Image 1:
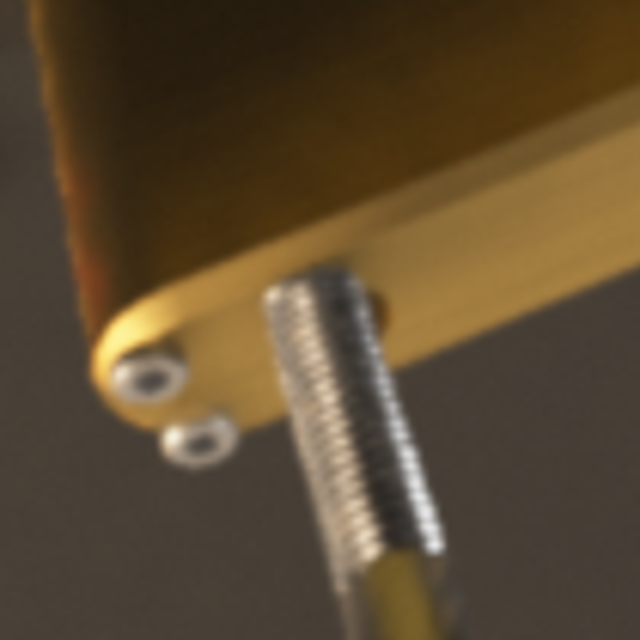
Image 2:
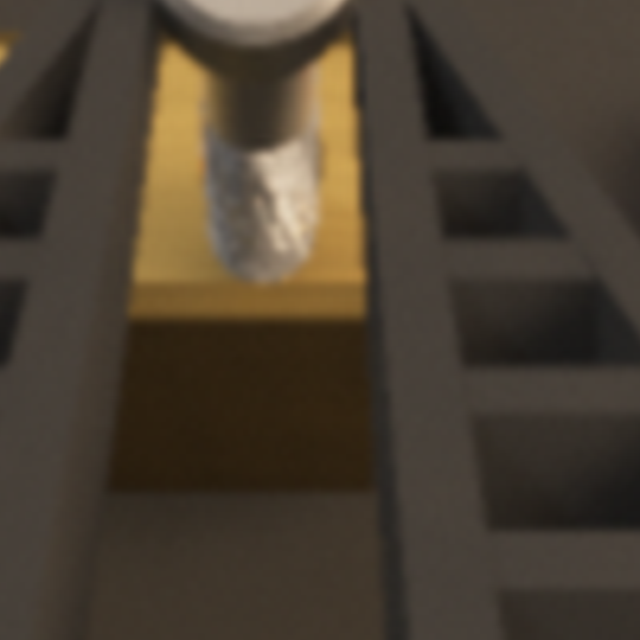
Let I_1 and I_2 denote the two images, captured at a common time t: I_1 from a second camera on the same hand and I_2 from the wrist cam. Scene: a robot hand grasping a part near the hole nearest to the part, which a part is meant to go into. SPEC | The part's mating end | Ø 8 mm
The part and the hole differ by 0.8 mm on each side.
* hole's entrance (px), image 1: (334, 326)
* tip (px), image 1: (313, 296)
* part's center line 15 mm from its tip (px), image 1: (358, 457)
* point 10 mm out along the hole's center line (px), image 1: (364, 430)
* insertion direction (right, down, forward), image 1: [-0.28, -0.66, 0.70]
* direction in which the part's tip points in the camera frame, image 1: [-0.28, -0.66, 0.70]
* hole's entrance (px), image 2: (261, 159)
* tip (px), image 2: (262, 228)
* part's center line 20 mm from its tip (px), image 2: (259, 123)
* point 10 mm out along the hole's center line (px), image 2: (260, 107)
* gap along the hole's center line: 0.2 mm
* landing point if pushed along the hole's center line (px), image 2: (262, 228)
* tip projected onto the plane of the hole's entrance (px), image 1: (312, 294)
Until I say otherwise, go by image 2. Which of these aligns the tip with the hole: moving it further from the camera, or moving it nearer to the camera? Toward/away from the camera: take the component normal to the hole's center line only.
further
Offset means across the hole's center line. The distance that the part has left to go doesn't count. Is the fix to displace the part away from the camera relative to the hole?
Yes
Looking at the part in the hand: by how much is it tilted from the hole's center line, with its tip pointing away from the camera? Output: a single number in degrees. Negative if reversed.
0
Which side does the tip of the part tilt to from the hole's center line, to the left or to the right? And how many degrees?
0°
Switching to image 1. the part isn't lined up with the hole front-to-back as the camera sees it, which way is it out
forward, toward the camera
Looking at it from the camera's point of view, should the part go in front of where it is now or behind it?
behind
